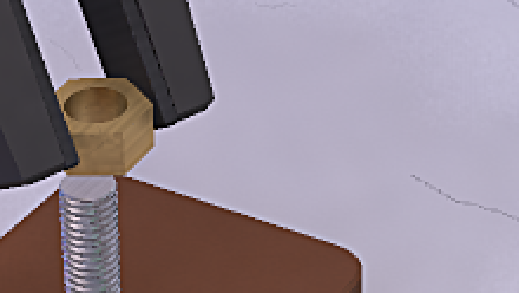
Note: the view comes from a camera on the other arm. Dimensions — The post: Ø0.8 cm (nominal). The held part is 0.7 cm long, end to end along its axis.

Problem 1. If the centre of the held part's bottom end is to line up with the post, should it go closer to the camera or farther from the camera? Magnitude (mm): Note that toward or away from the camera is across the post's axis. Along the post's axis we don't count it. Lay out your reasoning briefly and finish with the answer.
Lower end at (98, 148), post at (87, 183)
Gap along the axis ≈ 7.1 mm
Pushed straight on, it lands at (100, 193)
Its miss has a component of 10.7 px closer to the camera
Scale that way ≈ 4.19 px/mm
Offset = 10.7 / 4.19 = 2.6 mm
So: Farther, 2.6 mm
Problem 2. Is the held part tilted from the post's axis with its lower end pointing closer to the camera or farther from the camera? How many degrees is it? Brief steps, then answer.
If it were straight, the held part would be seen about 58° from end-on
It's seen about 55° from end-on
Its tail end leans 58 - 55 = 3° closer to the camera, so its lower end points farther from the camera
So: Farther, 3 degrees
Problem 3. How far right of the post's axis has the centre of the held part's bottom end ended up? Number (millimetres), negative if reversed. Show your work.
Lower end at (98, 148), post at (87, 183)
Gap along the axis ≈ 7.1 mm
Pushed straight on, it lands at (100, 193)
Its miss has a component of 12.3 px right
Scale that way ≈ 7.48 px/mm
Offset = 12.3 / 7.48 = 1.6 mm
So: 1.6
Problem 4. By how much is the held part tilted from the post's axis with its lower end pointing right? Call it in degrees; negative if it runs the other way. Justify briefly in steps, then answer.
Lower end at (98, 148)
10 mm back along its center line: (94, 84)
If it were straight, that would be at (95, 82)
The difference has a component of 0.6 px left
At about 7.78 px/mm, that's 0.6 / 7.78 = 0.1 mm
Its tail end leans asin(0.1 / 10) = 1° that way, so its lower end points right
So: 1
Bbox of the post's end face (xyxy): [59, 168, 115, 199]
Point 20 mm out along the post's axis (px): (80, 53)
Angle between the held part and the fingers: 34 degrees
